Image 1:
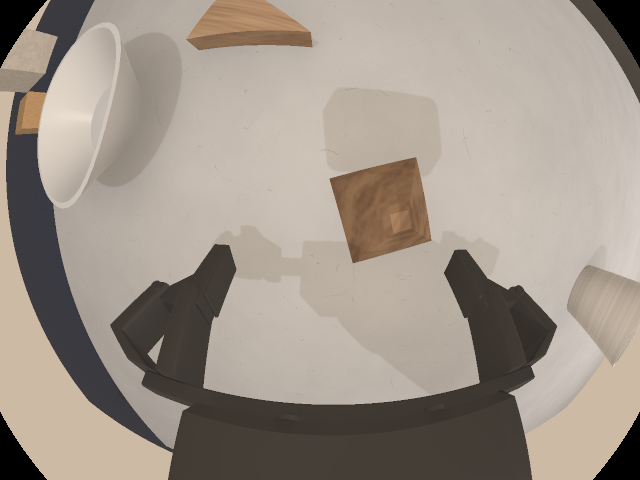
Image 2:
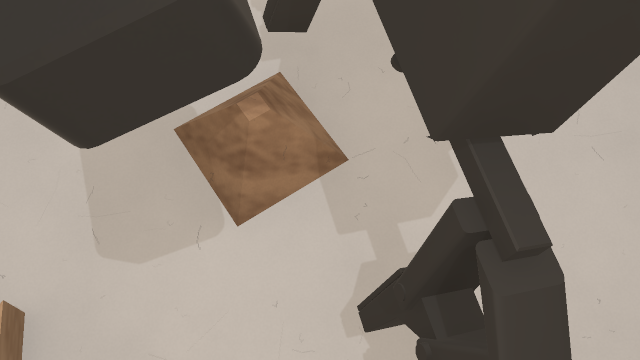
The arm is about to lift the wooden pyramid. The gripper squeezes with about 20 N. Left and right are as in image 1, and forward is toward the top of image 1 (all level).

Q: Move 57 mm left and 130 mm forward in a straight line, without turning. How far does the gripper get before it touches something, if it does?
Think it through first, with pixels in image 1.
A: Path of the gripper's tip: (345, 261) to (228, 6)
Height above the table: 21 mm to 21 mm
After 79 mm, a finger hits the bowl at (108, 114).
Answer: About 79 mm
